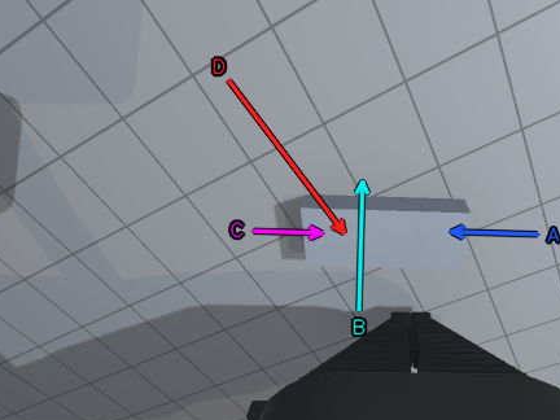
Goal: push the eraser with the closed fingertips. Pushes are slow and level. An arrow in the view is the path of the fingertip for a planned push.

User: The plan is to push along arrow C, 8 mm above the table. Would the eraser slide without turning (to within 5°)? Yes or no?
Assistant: Yes
